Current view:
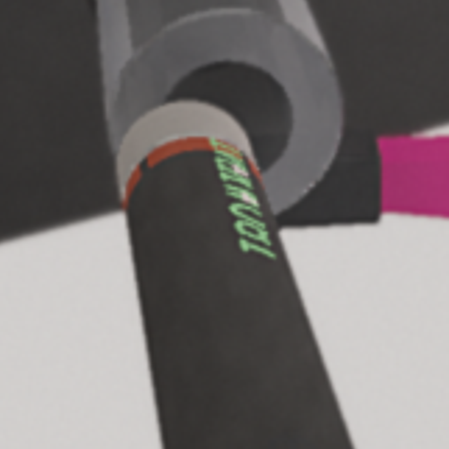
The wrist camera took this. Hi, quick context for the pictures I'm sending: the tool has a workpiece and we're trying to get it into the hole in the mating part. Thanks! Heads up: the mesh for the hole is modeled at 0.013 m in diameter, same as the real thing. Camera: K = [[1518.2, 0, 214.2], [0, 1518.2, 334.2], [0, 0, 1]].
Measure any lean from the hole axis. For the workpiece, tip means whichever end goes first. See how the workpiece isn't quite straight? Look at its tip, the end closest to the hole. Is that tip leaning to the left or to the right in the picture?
Left
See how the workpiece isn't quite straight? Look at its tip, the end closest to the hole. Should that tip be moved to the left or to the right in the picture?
Right
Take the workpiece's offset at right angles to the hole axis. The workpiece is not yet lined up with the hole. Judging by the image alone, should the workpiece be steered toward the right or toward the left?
Toward the right
